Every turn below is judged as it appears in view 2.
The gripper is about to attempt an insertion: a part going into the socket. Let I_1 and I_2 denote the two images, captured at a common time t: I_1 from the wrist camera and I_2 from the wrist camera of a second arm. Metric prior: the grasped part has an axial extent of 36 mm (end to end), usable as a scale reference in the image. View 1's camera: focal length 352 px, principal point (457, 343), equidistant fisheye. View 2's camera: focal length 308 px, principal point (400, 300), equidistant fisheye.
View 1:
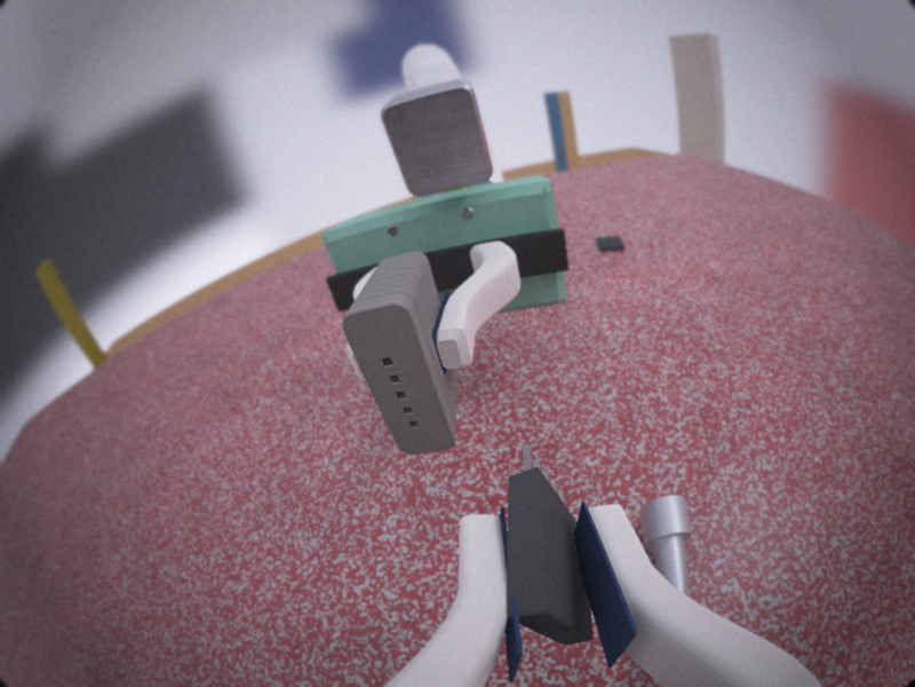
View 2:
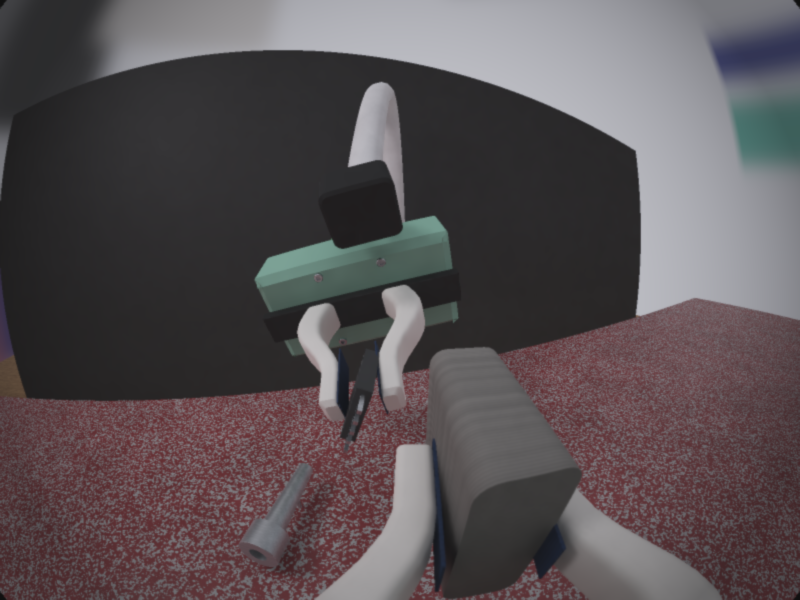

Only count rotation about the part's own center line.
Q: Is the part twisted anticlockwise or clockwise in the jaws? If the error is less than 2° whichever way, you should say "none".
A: clockwise
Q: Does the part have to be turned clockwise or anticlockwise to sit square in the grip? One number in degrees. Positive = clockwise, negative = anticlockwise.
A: -31
